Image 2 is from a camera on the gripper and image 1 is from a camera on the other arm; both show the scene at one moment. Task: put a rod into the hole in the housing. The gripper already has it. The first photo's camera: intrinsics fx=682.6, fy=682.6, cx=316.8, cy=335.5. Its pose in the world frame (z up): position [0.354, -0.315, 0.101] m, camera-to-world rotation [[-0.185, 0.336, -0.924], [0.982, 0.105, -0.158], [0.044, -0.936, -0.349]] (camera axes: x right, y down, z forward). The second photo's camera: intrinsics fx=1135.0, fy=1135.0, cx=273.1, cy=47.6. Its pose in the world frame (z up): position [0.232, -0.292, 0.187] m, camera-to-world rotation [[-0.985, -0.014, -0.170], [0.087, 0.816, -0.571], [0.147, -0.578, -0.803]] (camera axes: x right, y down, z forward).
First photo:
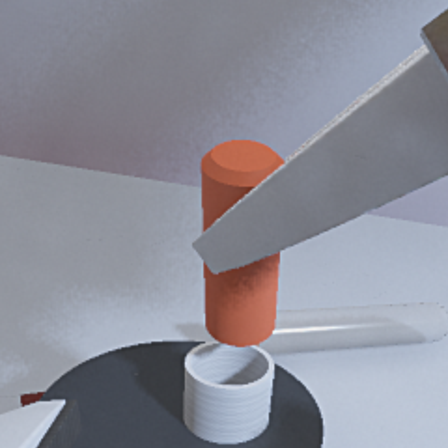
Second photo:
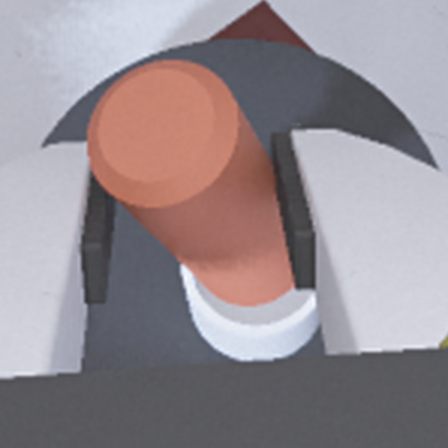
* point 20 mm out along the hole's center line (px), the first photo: (235, 290)
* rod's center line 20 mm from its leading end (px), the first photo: (241, 260)
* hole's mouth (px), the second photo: (256, 260)
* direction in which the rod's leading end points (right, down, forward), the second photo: [0.21, 0.44, 0.87]
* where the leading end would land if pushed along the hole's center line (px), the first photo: (237, 365)
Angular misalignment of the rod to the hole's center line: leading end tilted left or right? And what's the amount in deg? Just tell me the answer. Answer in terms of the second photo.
12 deg right
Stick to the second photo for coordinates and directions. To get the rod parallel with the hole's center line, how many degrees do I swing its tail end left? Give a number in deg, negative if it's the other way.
-12
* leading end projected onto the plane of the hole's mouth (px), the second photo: (256, 273)
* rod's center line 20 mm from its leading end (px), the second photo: (218, 203)
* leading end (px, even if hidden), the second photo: (255, 250)
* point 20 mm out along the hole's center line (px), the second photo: (253, 212)
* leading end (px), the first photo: (240, 328)
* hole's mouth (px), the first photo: (230, 363)
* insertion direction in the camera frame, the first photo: [-0.12, 0.85, 0.51]
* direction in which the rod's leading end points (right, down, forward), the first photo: [-0.09, 0.73, 0.68]
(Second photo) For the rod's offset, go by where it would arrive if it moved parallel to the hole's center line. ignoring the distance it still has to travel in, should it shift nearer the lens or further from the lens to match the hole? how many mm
further from the lens, 2 mm
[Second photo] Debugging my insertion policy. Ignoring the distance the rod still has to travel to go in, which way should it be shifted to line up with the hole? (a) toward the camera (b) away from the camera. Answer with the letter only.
b
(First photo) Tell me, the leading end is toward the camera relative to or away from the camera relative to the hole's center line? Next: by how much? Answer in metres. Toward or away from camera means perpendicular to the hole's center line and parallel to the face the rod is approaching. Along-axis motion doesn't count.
0.001 m toward
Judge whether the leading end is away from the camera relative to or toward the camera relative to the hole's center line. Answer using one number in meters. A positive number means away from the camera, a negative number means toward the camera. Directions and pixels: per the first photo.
-0.001
